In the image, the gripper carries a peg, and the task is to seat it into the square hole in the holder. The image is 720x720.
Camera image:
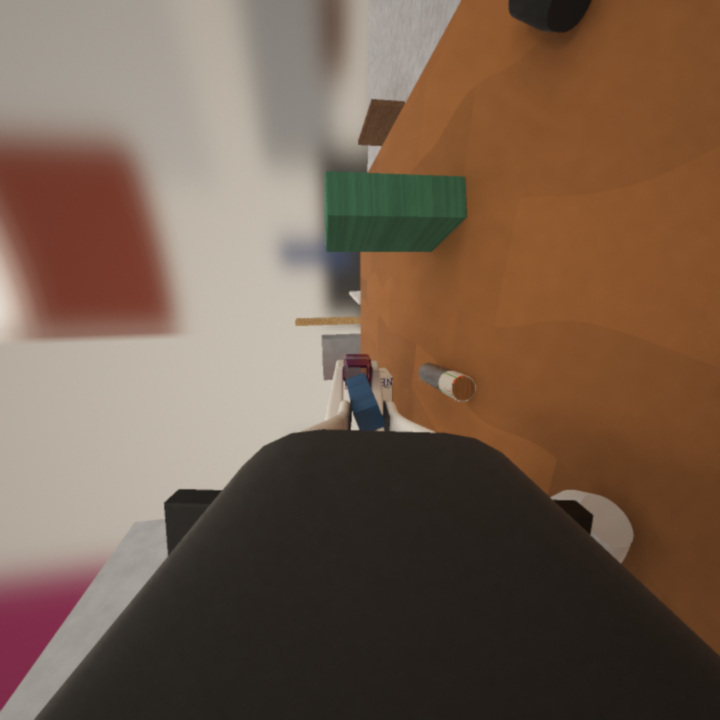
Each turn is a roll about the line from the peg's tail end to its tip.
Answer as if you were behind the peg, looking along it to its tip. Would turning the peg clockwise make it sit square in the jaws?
yes
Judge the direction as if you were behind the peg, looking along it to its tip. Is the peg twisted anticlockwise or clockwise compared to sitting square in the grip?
anticlockwise
